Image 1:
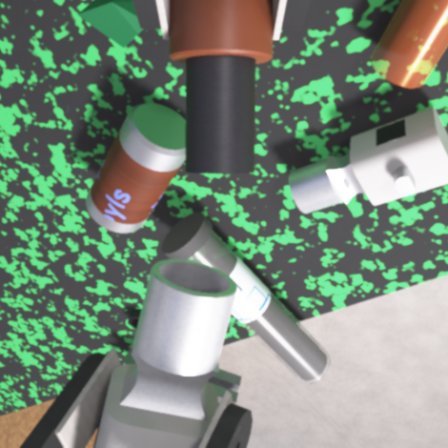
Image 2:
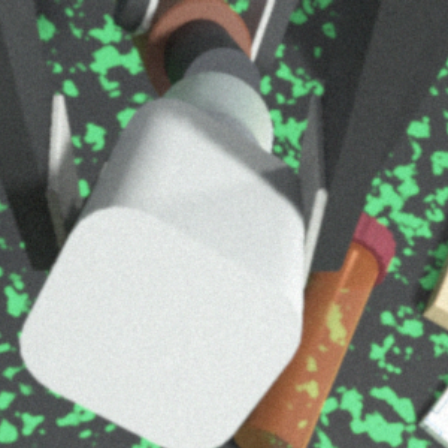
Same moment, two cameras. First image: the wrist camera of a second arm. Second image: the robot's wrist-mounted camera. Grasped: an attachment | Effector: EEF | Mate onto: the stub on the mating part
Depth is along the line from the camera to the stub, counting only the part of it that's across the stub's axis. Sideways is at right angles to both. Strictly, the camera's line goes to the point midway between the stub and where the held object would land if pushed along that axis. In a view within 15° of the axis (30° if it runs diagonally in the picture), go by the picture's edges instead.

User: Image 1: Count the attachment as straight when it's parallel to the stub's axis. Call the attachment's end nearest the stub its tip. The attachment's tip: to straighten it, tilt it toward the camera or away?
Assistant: Away, by 7.4°.
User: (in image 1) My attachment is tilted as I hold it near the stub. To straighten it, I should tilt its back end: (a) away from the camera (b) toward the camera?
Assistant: b
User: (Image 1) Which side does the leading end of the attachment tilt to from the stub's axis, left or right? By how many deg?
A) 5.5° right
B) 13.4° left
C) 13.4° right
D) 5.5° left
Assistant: C
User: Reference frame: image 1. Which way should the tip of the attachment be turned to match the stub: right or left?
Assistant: Left
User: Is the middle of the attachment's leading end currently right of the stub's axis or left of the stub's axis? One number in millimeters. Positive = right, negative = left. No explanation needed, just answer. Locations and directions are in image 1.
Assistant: -5.9
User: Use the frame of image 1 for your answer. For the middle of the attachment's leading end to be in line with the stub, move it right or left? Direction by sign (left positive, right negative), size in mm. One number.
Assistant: -5.9
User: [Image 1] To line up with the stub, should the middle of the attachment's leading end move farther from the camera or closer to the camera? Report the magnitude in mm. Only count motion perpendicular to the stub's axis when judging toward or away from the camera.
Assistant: closer, 3.1 mm
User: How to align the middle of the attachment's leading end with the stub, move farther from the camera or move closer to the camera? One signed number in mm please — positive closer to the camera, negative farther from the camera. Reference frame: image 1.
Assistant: 3.1
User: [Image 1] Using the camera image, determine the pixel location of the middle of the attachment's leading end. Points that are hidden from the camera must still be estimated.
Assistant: (195, 276)
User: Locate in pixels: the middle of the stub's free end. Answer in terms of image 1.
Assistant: (220, 171)
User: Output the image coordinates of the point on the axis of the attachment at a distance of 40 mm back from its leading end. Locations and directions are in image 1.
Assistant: (158, 422)
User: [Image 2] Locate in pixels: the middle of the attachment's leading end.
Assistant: (211, 135)
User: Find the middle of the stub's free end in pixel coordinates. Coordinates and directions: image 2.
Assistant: (221, 91)
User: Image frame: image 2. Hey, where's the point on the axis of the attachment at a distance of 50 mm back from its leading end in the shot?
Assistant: (178, 261)
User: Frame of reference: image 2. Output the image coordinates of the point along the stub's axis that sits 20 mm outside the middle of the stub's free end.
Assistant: (241, 122)
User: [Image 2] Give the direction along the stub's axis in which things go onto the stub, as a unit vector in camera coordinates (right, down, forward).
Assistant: [-0.14, -0.59, 0.79]
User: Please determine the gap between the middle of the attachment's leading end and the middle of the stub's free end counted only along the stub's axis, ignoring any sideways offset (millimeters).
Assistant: 25.8 mm
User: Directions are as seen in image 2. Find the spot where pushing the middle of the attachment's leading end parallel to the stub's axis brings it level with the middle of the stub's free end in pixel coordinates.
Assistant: (188, 94)
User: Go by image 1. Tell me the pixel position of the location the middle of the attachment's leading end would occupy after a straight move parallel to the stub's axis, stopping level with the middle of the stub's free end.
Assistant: (195, 170)
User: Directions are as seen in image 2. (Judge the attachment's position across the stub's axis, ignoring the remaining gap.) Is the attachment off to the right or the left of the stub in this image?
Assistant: The left
